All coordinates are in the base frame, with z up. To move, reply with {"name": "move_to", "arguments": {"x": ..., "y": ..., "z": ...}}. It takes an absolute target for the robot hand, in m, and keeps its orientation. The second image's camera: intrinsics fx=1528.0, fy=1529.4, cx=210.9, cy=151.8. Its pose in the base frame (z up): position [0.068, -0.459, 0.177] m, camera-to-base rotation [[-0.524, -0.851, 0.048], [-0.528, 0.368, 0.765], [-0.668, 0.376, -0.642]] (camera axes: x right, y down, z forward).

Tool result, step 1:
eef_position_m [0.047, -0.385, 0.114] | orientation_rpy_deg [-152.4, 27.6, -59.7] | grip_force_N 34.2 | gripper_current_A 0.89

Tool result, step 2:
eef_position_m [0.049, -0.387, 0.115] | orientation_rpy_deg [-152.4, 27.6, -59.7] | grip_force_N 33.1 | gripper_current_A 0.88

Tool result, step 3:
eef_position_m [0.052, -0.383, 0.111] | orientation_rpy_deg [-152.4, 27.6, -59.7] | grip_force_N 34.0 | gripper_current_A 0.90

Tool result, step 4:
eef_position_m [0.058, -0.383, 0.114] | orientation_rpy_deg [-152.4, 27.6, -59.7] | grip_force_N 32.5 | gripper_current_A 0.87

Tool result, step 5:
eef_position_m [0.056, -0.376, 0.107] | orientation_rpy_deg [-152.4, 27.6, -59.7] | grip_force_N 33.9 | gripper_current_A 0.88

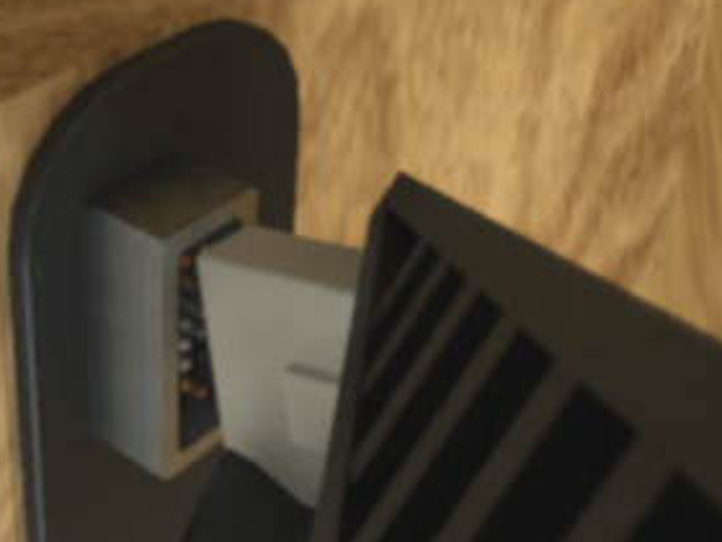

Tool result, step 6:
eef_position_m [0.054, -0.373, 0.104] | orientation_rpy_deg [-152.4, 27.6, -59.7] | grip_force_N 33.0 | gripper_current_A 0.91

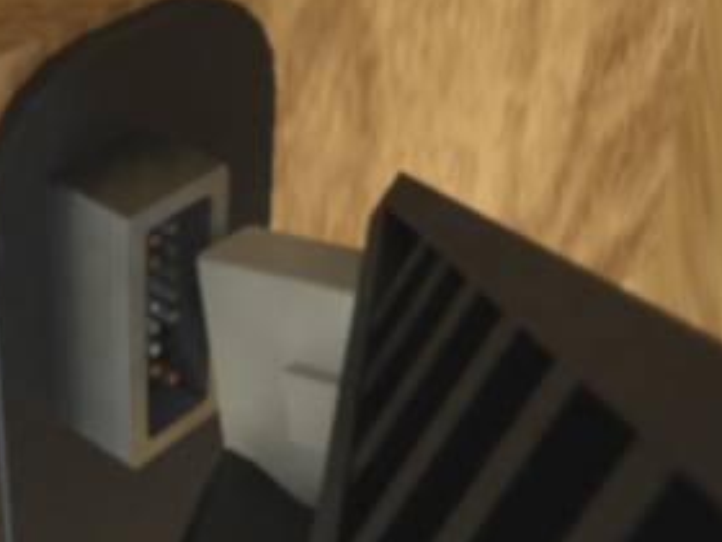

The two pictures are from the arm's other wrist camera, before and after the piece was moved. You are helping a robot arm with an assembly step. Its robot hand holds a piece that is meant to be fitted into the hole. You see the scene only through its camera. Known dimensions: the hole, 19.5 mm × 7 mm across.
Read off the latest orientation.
[-152.4, 27.6, -59.7]
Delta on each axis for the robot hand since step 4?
[-0.004, 0.010, -0.010]
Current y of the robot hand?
-0.373
